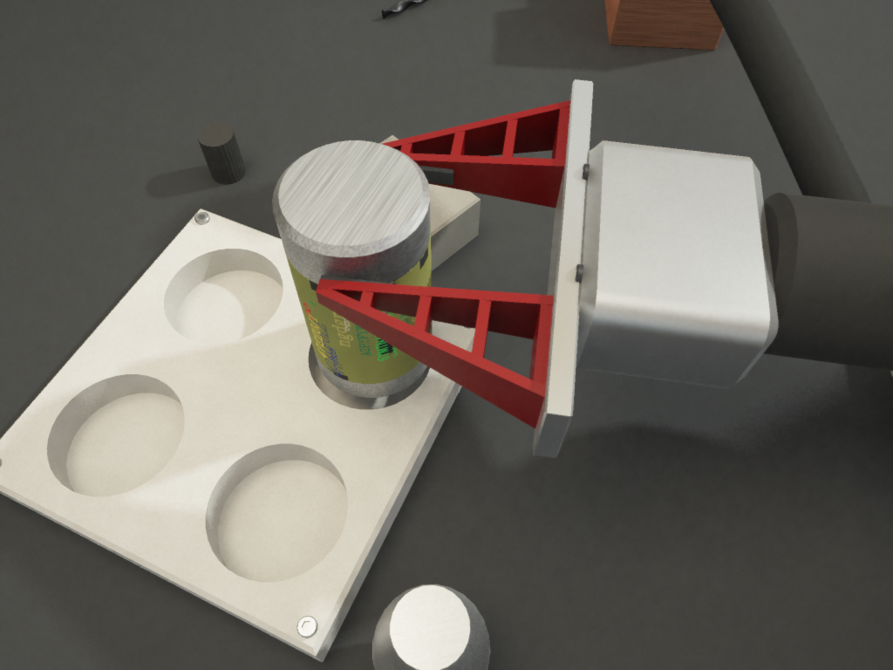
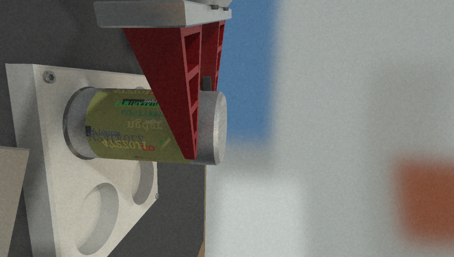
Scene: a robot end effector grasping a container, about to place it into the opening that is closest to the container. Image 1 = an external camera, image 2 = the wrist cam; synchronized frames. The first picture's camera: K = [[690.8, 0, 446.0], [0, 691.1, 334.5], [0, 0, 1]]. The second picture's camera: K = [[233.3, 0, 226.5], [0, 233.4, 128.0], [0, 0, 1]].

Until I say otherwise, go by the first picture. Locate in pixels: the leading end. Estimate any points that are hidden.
x=374, y=348
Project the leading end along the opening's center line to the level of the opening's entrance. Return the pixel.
x=375, y=350
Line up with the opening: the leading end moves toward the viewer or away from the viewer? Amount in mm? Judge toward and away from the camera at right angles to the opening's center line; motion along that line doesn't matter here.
1.1 mm toward
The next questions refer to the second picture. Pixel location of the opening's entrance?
x=91, y=123
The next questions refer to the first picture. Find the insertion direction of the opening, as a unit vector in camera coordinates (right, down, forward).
[-0.01, 0.53, 0.85]
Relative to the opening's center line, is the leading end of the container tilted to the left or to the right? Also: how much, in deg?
0°
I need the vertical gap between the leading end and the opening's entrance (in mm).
1.1
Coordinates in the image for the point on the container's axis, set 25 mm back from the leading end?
x=368, y=308
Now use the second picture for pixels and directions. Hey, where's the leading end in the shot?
x=91, y=122
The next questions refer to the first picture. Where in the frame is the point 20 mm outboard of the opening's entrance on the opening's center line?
x=365, y=322
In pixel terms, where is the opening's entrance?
x=370, y=353
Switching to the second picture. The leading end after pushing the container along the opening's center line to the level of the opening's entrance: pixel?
x=89, y=122
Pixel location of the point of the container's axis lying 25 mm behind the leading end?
x=131, y=124
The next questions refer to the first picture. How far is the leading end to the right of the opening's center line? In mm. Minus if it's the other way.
+1.8
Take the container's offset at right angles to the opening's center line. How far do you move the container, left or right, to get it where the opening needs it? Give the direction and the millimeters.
1.8 mm left
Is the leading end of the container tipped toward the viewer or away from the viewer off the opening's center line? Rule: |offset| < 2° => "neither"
neither
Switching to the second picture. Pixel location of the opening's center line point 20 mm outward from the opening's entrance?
x=123, y=124
